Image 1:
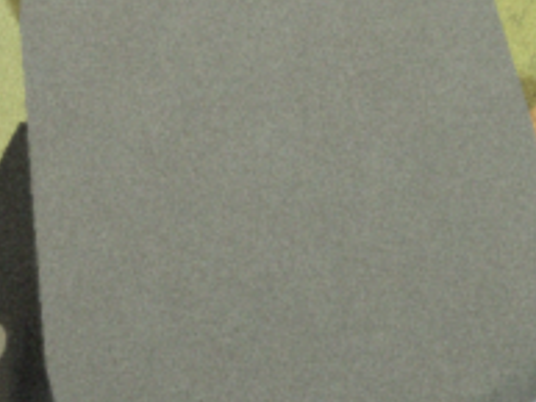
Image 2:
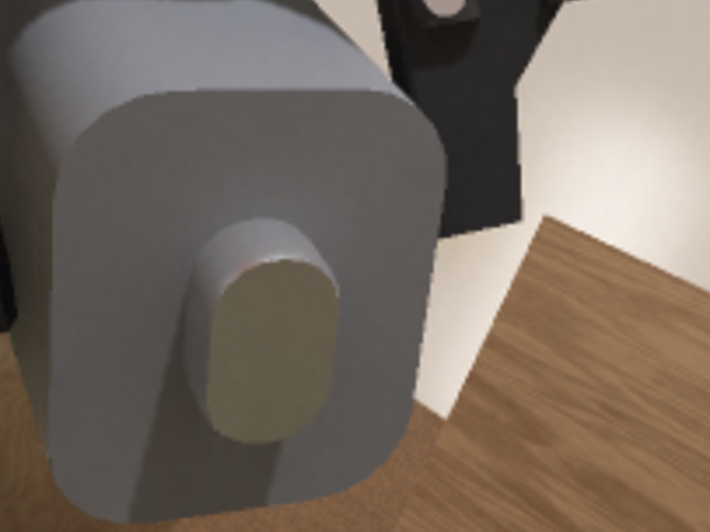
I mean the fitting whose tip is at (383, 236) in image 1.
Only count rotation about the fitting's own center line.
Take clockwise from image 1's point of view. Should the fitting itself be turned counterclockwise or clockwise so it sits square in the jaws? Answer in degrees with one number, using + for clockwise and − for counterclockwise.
15
